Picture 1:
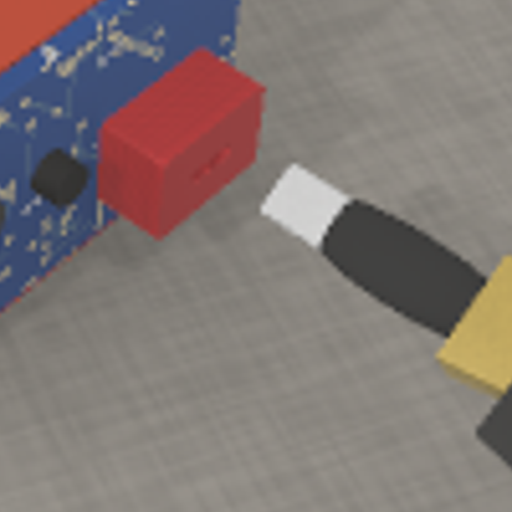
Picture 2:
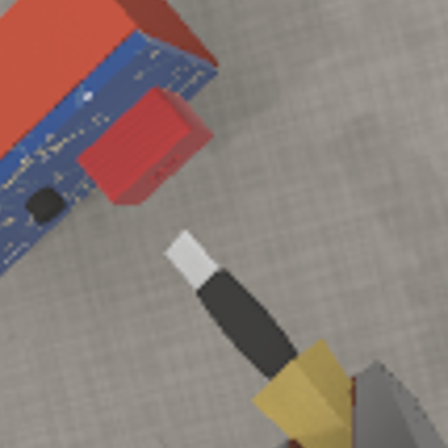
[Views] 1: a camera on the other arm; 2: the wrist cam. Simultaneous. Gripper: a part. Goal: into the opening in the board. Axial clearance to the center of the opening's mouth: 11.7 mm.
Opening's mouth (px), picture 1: (211, 163)
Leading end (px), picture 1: (277, 187)
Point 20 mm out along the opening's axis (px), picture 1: (353, 256)
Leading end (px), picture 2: (175, 241)
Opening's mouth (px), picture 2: (164, 168)
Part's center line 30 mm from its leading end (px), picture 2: (302, 388)
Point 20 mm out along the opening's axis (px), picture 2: (243, 263)
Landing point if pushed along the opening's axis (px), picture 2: (127, 184)
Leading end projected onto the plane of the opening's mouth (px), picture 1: (192, 132)
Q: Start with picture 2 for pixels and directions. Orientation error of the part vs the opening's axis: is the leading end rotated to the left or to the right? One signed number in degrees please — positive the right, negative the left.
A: -1
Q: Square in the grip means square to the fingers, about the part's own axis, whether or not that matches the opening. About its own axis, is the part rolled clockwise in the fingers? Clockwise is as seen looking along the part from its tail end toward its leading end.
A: No
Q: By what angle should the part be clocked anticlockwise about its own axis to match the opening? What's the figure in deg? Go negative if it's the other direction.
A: -30
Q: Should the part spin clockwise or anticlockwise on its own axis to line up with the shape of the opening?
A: Clockwise
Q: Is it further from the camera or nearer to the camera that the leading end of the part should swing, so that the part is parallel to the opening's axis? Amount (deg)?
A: 0 degrees
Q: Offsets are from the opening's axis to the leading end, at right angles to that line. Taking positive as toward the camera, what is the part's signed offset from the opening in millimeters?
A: +6.7 mm
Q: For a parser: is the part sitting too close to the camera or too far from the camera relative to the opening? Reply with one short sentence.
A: It is too close to the camera.
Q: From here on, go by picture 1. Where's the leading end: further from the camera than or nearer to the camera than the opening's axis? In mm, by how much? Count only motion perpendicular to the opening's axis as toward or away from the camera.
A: Nearer, 8.9 mm
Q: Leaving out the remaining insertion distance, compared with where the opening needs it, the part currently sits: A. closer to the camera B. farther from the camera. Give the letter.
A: A
